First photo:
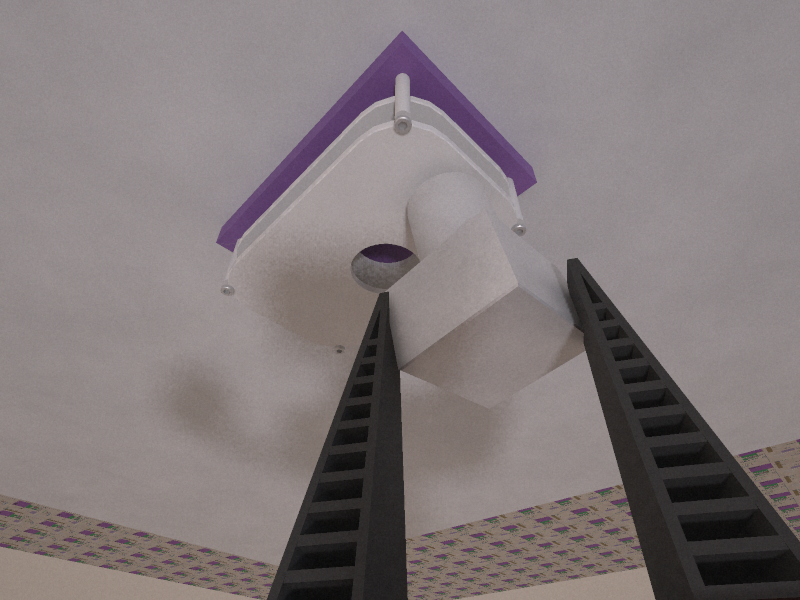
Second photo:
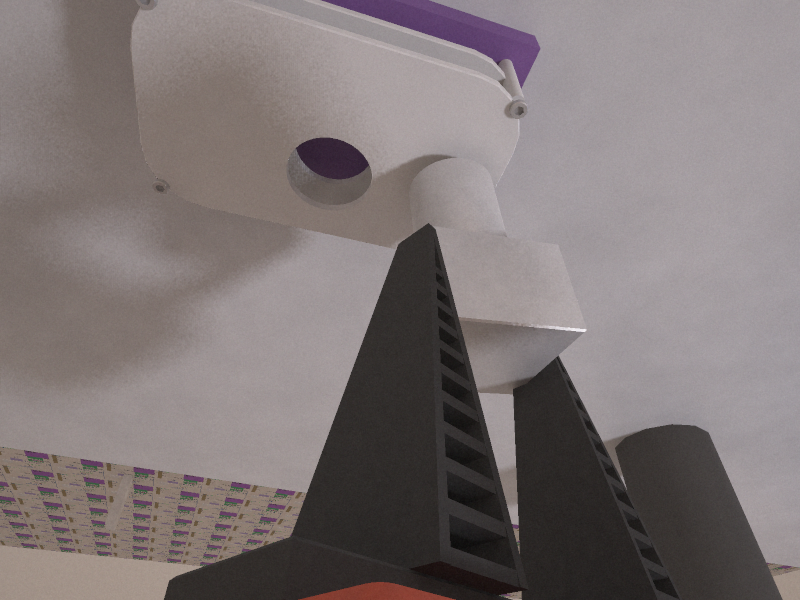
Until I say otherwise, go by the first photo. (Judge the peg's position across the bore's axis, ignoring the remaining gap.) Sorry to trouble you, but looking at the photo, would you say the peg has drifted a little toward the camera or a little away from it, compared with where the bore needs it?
toward
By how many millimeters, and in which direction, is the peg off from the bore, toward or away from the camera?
33.4 mm toward the camera
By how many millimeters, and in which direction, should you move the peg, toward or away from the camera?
33.4 mm away from the camera
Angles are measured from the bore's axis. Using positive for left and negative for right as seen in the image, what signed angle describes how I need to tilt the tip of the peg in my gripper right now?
-9°
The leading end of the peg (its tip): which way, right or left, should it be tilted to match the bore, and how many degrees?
Right, 9°
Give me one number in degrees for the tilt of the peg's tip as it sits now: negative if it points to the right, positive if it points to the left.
+9°
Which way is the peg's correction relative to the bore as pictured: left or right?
Left
